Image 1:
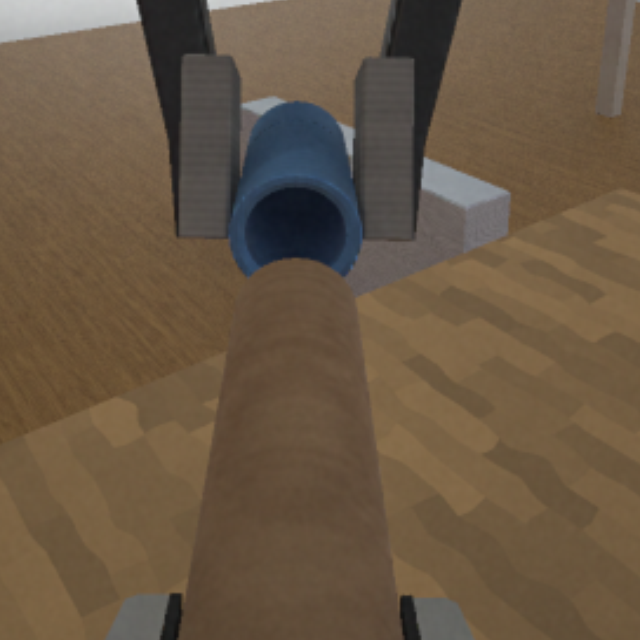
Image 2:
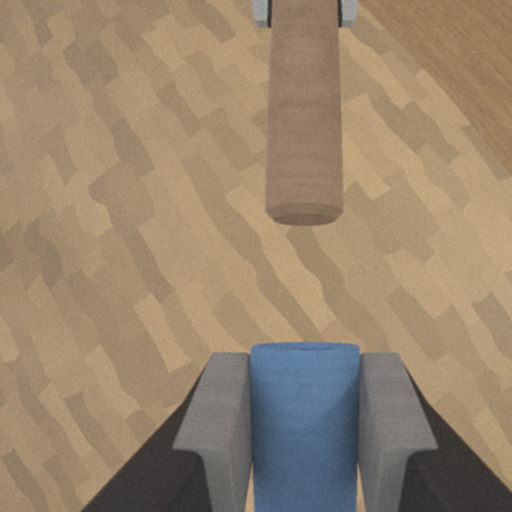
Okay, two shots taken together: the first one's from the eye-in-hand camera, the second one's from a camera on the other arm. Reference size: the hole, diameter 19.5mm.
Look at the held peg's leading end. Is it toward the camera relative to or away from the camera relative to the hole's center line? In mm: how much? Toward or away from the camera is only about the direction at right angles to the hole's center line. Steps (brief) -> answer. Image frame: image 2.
Image 2: tip at x=304, y=220, hole at x=305, y=345
Image 1: tip at x=295, y=308, hole at x=295, y=237
Let g be the gap along the axis, d the offset away from image 2's camera, and s the offset to the right in image 2
s ≈ -0.2 mm
In image 2 it looks 29.4 mm out along the axis: 1.0 g + 0.08 d = 29.4
In image 1 it looks 10.9 mm out along the axis: 0.39 g + 0.92 d = 10.9
Solving: g = 29.5 mm, d = -0.6 mm
So: 0.6 mm toward

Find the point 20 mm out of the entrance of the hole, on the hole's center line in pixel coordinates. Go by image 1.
x=294, y=284

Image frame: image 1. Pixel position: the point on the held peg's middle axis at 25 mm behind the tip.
x=294, y=402

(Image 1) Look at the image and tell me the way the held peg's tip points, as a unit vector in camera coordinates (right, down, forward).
[0.00, -0.32, 0.95]

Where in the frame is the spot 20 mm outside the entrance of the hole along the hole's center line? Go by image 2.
x=305, y=260

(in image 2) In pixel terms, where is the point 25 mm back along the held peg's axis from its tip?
x=304, y=123

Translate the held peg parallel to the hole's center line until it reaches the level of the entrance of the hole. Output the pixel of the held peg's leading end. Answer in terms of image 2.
x=304, y=346

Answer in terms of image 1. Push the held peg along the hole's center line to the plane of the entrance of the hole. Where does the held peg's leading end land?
x=296, y=234
